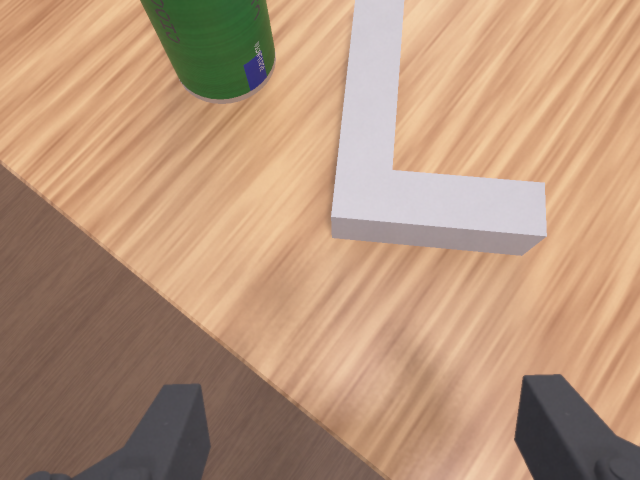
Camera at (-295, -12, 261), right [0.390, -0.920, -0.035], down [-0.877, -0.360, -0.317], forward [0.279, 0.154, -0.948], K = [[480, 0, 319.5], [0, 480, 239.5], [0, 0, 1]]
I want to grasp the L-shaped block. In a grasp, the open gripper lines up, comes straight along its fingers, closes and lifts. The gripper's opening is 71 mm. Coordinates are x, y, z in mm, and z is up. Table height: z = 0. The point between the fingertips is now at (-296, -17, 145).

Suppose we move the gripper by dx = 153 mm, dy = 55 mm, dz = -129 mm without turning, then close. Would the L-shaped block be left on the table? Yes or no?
No
